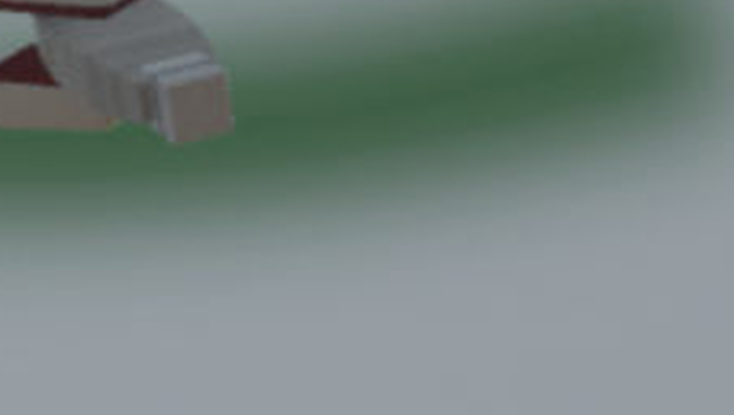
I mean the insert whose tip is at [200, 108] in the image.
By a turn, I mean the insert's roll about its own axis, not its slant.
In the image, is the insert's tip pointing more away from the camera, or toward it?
Toward

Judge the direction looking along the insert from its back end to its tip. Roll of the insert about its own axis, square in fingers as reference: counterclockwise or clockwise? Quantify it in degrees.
5° clockwise
